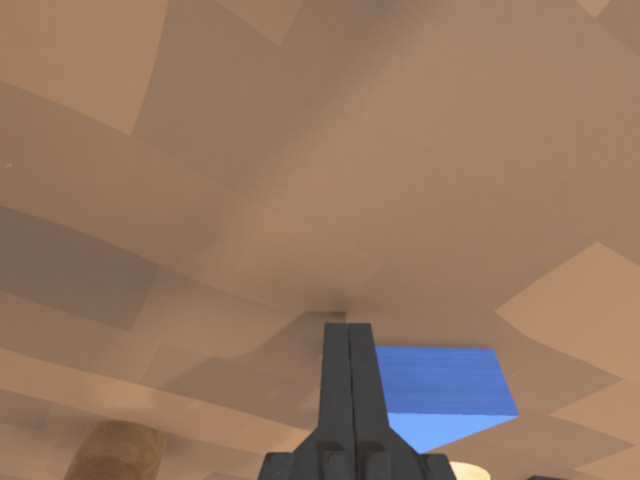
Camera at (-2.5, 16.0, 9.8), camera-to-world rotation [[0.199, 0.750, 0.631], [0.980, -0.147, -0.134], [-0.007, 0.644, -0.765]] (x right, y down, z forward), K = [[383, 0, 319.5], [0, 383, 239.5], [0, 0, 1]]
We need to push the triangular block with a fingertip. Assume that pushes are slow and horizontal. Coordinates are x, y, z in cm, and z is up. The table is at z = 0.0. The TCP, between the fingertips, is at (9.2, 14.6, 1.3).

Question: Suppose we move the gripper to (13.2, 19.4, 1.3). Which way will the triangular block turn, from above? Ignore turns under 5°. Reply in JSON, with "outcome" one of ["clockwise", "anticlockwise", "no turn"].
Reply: {"outcome": "clockwise"}

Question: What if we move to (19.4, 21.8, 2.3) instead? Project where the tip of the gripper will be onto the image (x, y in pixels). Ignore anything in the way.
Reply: (525, 458)
